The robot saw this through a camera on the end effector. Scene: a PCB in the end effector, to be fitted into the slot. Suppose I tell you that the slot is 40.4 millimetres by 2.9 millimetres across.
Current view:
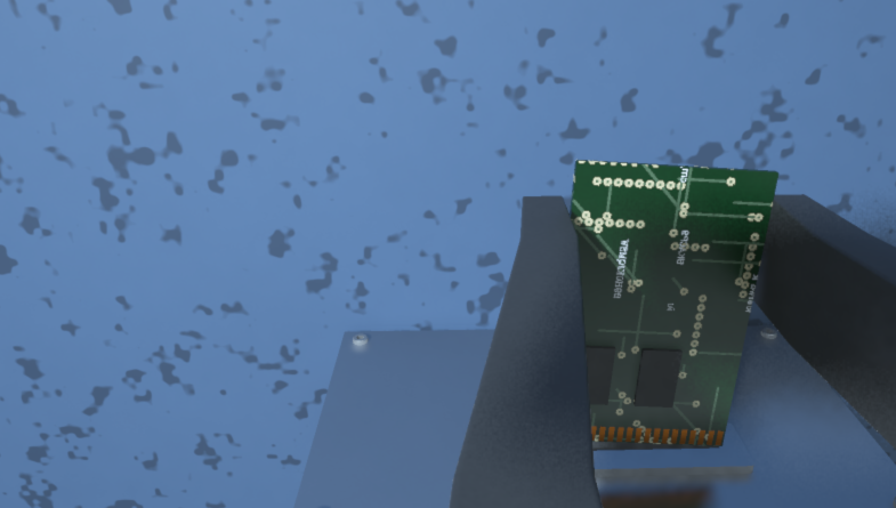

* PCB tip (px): [633, 441]
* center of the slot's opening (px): [630, 445]
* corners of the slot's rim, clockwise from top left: [541, 443], [715, 439], [719, 448], [543, 451]
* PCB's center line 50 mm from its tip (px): [668, 224]
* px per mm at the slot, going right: 4.5
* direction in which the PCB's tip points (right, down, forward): [-0.06, 0.95, 0.32]
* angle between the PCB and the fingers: 95°
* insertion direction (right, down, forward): [0.00, 0.91, 0.41]
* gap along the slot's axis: 4.9 mm
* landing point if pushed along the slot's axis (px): [631, 459]

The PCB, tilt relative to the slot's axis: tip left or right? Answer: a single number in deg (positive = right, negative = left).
-2

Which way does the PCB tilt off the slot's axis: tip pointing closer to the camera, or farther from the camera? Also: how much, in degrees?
closer, 6°

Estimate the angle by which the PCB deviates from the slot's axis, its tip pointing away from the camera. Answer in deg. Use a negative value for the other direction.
-6

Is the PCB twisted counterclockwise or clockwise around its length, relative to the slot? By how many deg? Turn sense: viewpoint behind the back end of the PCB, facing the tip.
0°

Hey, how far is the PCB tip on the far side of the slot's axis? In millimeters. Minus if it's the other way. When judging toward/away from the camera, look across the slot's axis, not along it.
-4.4

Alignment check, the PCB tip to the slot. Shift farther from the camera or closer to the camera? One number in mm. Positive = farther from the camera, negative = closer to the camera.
+4.4
